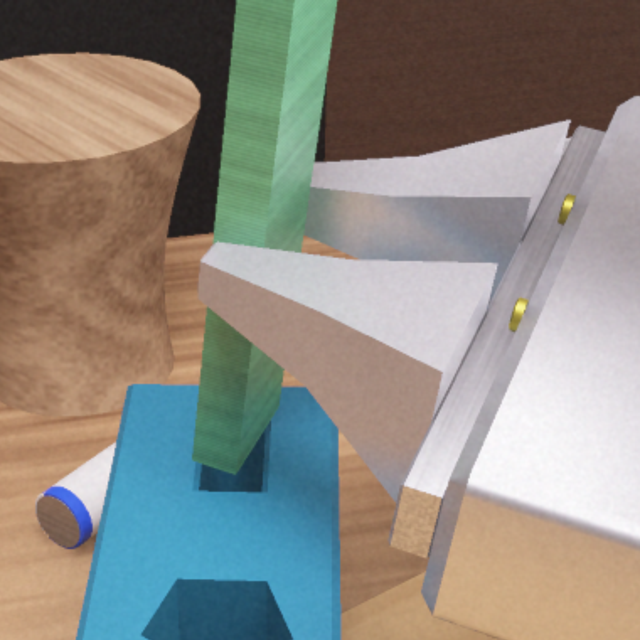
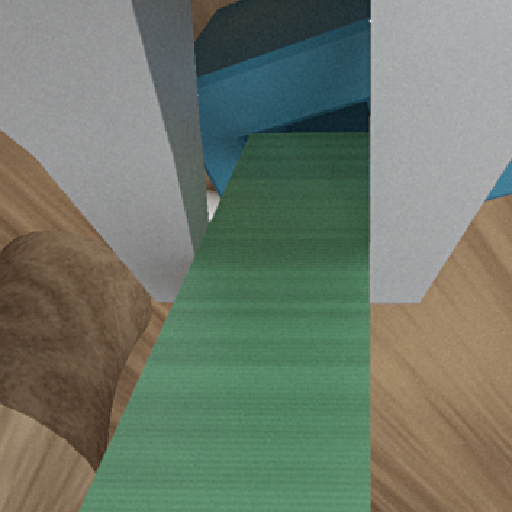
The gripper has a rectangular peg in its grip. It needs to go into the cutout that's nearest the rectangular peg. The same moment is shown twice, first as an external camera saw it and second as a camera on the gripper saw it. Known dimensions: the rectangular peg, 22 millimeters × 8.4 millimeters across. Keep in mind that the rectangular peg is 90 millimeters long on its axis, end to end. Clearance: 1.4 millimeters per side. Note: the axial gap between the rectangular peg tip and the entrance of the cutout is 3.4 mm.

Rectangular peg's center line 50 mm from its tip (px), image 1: [266, 188]
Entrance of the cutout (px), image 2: [313, 148]
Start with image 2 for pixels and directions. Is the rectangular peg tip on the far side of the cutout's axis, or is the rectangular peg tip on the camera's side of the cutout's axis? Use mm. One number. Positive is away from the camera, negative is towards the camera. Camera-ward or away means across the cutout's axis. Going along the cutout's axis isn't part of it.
-0.5
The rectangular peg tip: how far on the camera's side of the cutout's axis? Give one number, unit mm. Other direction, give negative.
0.5
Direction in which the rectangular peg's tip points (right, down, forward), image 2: [0.03, -0.55, 0.84]
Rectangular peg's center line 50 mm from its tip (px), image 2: [280, 300]
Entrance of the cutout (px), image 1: [233, 448]
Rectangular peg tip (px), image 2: [310, 154]
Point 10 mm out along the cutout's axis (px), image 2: [308, 175]
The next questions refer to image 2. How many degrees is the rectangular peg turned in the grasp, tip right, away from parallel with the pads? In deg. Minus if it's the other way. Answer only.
0
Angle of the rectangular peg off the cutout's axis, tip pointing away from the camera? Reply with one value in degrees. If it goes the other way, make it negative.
8
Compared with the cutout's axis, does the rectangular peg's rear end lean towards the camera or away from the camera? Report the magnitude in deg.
Towards, 8°
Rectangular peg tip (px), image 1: [236, 433]
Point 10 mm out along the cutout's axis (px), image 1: [233, 402]
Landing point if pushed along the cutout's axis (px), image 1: [236, 448]
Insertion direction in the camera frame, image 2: [0.07, -0.65, 0.76]
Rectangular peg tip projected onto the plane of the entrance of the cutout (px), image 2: [312, 146]
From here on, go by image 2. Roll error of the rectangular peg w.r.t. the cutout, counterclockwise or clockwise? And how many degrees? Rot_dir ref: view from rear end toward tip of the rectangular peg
Clockwise, 18°
